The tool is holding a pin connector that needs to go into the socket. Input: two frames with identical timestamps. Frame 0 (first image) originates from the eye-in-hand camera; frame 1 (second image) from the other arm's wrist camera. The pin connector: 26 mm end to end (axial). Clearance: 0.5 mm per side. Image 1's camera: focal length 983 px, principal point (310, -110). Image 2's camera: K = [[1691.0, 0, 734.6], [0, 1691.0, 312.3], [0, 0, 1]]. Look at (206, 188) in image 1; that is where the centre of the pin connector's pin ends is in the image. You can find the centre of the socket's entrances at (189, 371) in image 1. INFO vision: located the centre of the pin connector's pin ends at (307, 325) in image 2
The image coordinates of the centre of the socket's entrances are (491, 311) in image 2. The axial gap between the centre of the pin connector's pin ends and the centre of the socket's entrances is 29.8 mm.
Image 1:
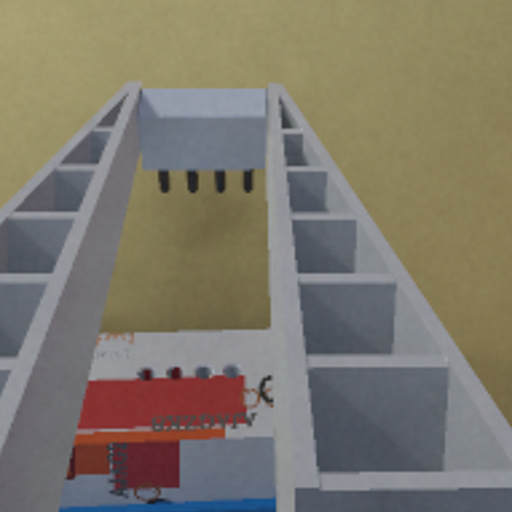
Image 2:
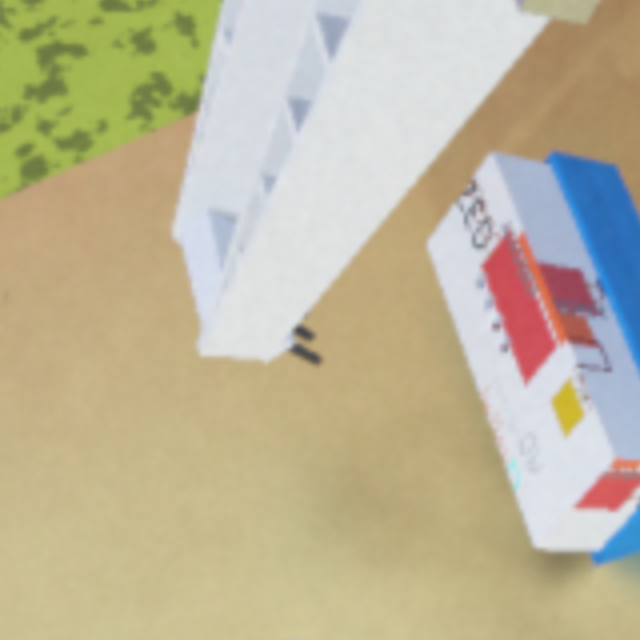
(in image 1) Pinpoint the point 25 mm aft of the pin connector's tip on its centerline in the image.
(203, 105)
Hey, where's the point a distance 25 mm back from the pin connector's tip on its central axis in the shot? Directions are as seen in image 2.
(208, 269)
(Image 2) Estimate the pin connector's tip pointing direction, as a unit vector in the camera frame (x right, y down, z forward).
[0.43, 0.36, 0.83]
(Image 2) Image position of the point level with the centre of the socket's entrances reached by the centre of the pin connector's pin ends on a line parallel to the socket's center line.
(454, 344)
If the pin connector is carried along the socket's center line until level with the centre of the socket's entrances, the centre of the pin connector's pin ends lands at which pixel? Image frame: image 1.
(205, 323)
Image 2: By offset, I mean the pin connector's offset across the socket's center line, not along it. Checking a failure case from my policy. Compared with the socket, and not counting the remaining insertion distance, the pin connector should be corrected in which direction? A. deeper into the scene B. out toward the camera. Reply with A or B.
B
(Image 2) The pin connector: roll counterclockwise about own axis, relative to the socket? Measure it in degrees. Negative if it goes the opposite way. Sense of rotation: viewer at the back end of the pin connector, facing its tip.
-2
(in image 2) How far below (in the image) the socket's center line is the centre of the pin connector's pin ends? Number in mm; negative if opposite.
6.8
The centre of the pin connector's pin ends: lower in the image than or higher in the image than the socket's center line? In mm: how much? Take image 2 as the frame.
lower, 6.8 mm
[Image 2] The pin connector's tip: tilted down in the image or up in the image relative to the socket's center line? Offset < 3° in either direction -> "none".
down
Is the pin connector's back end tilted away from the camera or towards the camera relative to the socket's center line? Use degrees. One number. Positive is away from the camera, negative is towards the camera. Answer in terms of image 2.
-19
